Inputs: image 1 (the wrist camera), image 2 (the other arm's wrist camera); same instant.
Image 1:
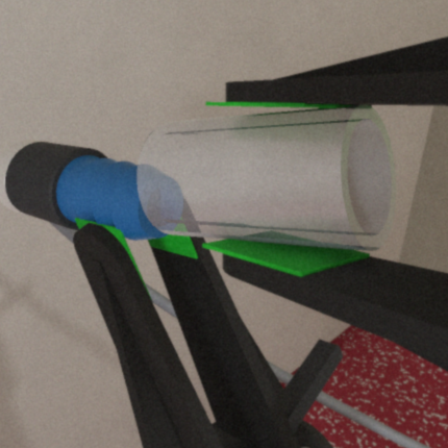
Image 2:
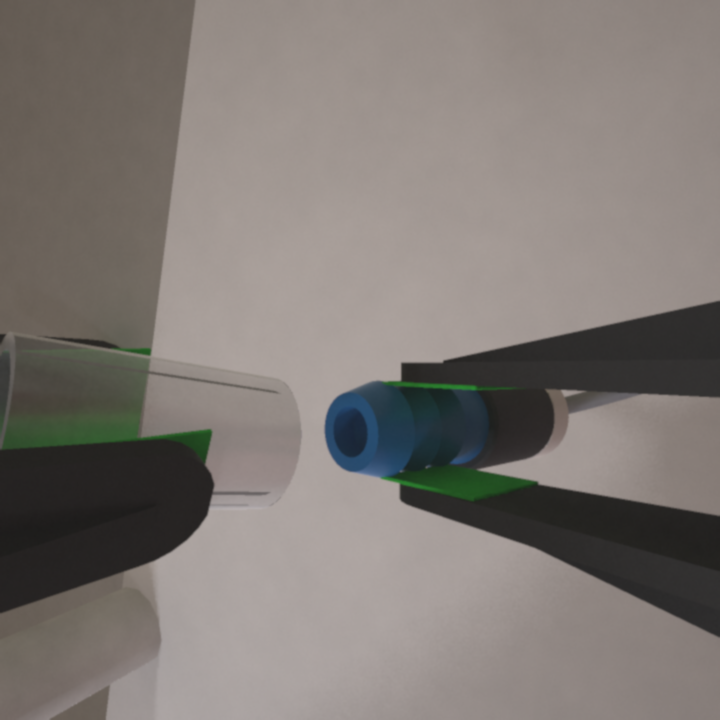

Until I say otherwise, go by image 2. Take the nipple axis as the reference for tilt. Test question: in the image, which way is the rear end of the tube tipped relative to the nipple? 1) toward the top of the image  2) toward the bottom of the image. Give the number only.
1
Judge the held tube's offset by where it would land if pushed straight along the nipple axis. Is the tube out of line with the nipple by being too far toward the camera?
No
